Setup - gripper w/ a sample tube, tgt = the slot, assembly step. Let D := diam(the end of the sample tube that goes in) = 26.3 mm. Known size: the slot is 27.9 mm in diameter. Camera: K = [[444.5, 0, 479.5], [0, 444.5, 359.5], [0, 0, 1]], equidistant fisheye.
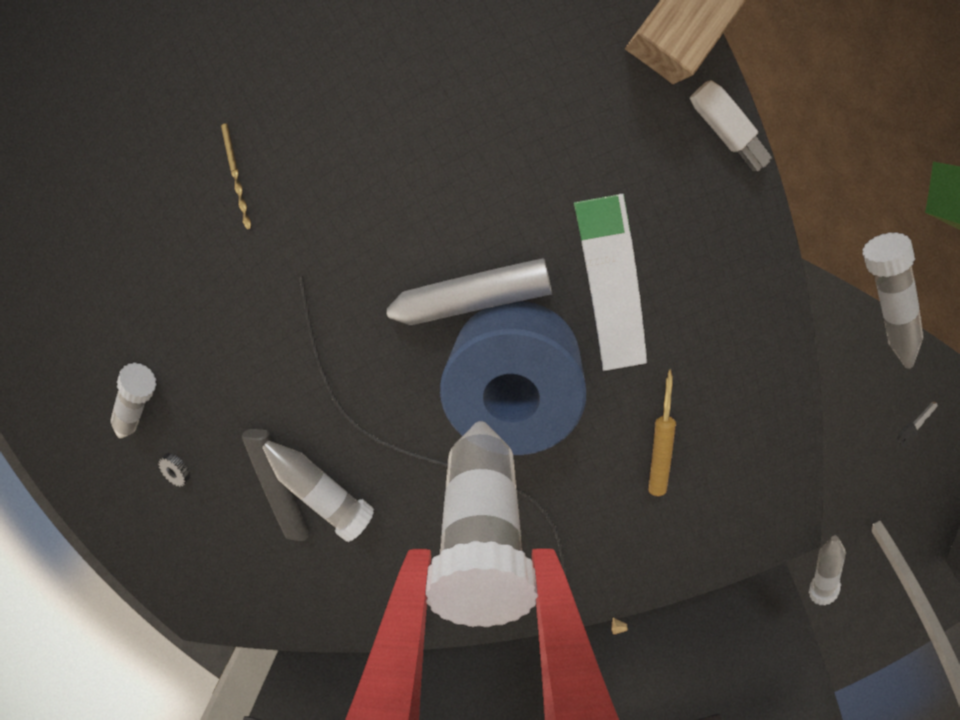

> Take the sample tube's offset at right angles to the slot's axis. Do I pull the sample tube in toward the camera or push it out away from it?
Pull it in toward the camera, 5 mm.
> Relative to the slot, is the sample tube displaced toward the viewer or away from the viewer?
Away from the viewer
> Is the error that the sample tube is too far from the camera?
Yes
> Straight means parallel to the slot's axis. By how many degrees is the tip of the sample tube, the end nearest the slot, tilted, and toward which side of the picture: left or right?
7° to the left
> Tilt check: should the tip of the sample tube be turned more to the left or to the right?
right
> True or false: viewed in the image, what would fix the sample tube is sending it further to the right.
True
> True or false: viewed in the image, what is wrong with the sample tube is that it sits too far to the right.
False
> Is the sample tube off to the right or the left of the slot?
It's off to the left.
